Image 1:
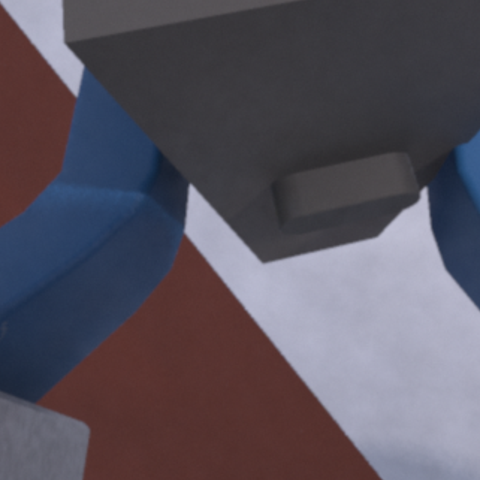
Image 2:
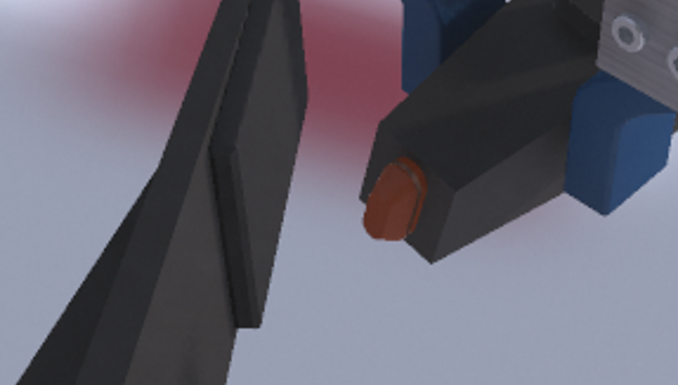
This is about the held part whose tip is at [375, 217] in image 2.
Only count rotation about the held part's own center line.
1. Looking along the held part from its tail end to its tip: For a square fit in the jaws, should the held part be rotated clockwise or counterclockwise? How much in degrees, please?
13 deg clockwise
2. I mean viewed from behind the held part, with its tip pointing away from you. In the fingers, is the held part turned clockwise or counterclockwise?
counterclockwise
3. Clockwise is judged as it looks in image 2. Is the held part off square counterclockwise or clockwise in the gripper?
clockwise
